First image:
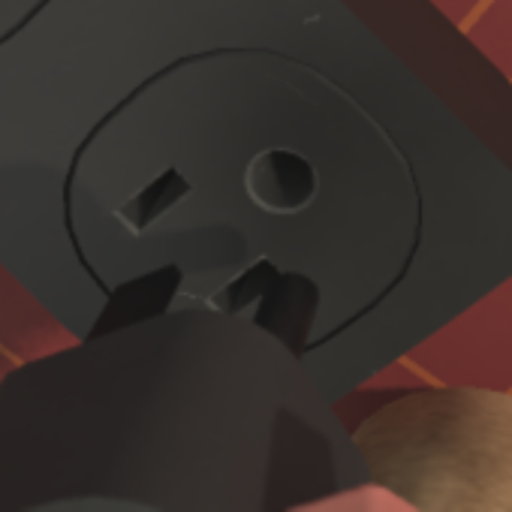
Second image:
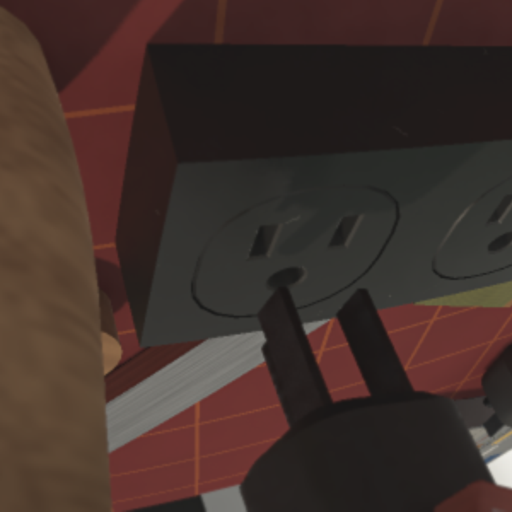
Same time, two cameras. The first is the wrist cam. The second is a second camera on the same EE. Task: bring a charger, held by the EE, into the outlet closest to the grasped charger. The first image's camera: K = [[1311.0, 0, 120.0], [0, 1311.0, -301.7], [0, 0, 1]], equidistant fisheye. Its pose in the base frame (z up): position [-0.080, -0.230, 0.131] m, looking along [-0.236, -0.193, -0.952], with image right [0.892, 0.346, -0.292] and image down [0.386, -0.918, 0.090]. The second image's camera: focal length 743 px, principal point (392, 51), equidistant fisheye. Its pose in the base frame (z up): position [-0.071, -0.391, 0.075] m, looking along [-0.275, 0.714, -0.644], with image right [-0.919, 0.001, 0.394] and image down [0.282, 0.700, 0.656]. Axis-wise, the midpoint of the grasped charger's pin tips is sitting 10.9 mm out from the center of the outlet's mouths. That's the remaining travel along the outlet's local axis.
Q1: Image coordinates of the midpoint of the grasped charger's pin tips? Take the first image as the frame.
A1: (236, 314)
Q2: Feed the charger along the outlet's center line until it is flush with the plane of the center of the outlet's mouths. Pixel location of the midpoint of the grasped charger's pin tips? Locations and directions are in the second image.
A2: (270, 256)
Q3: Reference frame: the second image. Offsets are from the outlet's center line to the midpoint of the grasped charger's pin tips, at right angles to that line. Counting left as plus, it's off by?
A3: 3.5 mm
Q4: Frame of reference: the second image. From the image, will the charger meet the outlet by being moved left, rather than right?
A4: No
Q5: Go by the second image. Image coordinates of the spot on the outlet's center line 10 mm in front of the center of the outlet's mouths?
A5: (319, 314)
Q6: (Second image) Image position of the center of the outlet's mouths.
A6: (296, 257)
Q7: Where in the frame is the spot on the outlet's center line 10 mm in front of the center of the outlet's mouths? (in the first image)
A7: (213, 267)
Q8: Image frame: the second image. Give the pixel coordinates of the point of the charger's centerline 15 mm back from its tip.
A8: (332, 415)
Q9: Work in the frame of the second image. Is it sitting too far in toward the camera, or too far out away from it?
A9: Too far in toward the camera
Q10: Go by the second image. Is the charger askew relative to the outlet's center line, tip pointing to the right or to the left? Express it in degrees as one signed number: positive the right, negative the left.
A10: 1
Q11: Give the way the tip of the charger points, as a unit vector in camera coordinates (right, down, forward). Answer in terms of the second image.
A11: [-0.38, -0.63, 0.68]
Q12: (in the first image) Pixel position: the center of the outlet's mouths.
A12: (237, 216)
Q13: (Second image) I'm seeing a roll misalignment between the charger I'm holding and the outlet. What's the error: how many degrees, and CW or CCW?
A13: 14° CW
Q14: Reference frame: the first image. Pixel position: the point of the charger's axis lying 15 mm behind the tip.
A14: (193, 416)
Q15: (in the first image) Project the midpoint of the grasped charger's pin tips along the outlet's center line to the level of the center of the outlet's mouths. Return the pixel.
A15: (260, 256)
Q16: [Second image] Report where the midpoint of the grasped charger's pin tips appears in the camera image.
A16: (294, 320)
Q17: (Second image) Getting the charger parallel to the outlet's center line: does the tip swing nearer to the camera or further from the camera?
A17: nearer
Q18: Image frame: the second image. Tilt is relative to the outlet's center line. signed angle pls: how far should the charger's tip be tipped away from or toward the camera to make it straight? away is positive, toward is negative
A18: -2°
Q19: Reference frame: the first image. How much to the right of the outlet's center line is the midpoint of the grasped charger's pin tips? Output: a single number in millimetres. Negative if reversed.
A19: 3.6
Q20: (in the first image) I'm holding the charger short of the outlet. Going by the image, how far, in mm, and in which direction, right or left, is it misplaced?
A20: 3.6 mm, right
